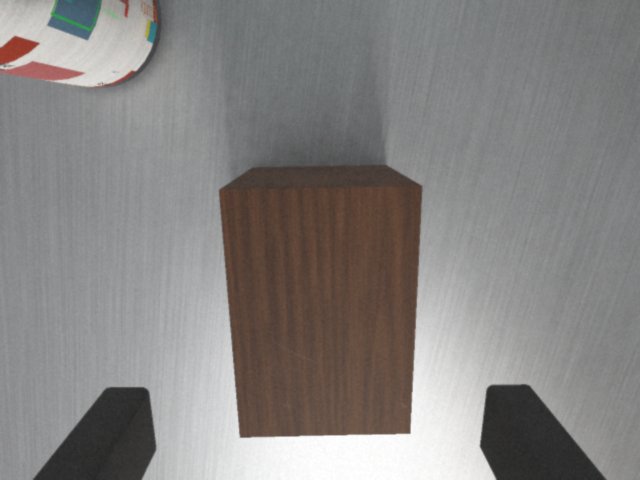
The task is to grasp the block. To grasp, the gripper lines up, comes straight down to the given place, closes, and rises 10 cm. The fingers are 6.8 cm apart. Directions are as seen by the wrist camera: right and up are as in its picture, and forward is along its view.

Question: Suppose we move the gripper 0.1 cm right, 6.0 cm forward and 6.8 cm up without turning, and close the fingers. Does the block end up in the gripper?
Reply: No.
